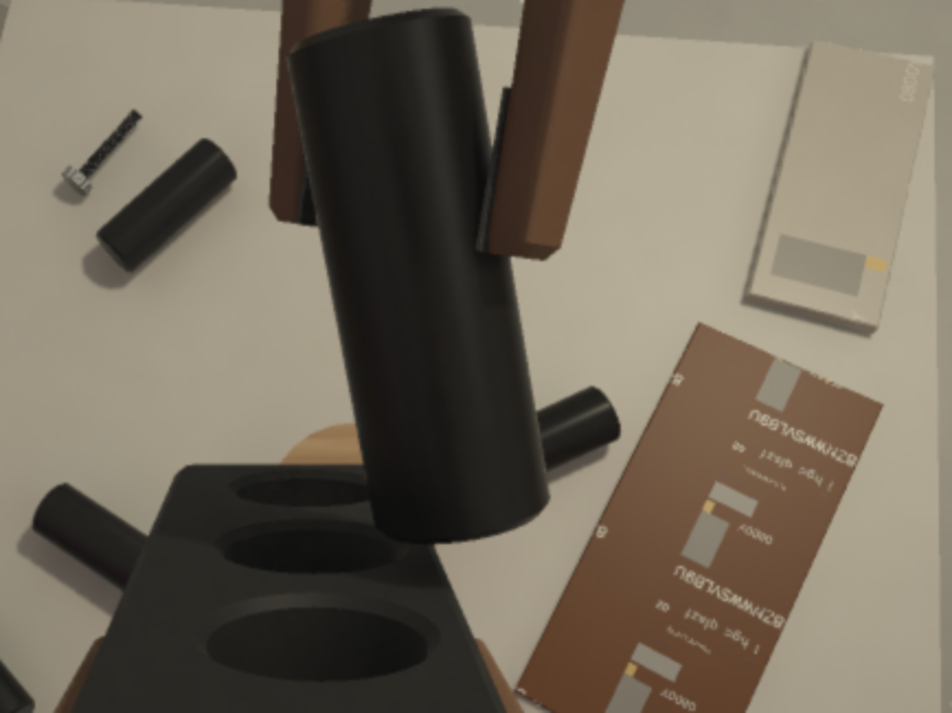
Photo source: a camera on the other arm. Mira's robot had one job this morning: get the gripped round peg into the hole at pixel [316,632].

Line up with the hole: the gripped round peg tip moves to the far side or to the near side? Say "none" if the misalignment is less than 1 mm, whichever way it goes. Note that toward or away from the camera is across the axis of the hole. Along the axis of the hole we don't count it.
Near side

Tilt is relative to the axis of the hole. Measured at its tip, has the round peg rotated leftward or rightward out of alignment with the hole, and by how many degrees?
Rightward, 11°

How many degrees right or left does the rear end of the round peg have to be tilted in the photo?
11° right.

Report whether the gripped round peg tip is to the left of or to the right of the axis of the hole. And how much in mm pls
Right, 14.7 mm

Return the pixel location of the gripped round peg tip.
(462, 518)

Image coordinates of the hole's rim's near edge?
(308, 676)

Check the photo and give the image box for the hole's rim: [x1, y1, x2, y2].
[206, 596, 428, 675]

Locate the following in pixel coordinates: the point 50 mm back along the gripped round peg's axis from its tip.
(382, 63)

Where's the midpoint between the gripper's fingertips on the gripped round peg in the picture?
(402, 239)

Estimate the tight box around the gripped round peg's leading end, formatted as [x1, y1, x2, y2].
[385, 494, 541, 544]

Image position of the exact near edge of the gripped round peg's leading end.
(467, 541)

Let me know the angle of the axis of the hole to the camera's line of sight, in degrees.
70 degrees

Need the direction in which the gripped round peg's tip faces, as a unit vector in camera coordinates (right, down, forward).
[0.19, 0.97, 0.14]

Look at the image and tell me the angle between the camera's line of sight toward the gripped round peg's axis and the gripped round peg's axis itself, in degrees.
74 degrees

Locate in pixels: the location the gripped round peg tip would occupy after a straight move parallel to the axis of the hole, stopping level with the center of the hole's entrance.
(461, 570)

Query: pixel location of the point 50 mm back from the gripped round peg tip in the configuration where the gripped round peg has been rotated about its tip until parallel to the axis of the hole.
(473, 54)

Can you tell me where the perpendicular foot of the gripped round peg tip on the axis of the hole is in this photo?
(317, 571)
